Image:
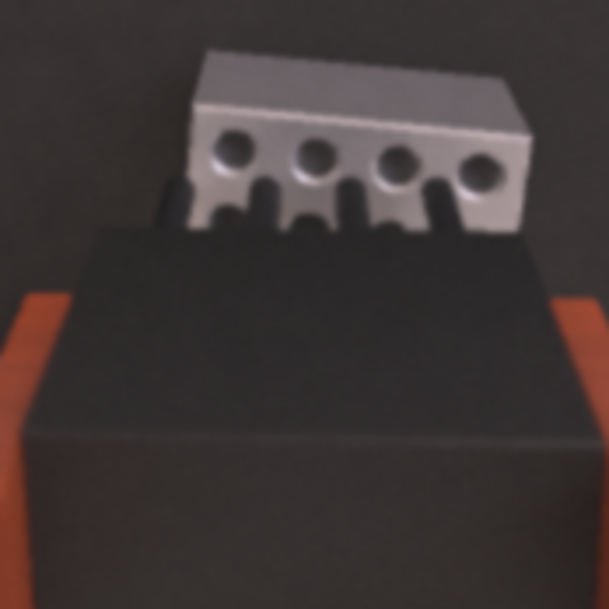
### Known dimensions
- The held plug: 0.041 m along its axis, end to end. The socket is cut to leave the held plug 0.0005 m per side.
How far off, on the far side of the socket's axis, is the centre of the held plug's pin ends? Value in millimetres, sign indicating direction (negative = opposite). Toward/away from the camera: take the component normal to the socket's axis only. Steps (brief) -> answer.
Leading end at [308, 230], socket at [352, 201]
Gap along the axis ≈ 4.9 mm
Pushed straight in, it lands at [307, 206]
Its miss has a component of 3.3 px away from the camera
Scale that way ≈ 9.38 px/mm
Offset = 3.3 / 9.38 = 0.4 mm
=> +0.4
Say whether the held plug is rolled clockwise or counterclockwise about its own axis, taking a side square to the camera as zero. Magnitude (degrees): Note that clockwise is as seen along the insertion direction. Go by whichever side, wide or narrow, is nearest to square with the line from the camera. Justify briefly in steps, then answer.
Across its leading end, its midline runs from [168, 229] to [449, 231]
Square to the camera, that would run from [168, 228] to [449, 232]
So it's rolled about 0°
=> 0°
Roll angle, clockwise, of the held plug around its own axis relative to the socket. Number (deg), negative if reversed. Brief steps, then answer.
Across its leading end, its midline runs from [168, 229] to [449, 231]
Matched to the socket, that would run from [169, 216] to [448, 244]
So it's rolled about 6° counterclockwise
=> -6
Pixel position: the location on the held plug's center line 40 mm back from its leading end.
[309, 556]
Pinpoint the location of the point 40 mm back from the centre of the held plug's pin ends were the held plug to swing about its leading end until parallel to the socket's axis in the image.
[309, 556]
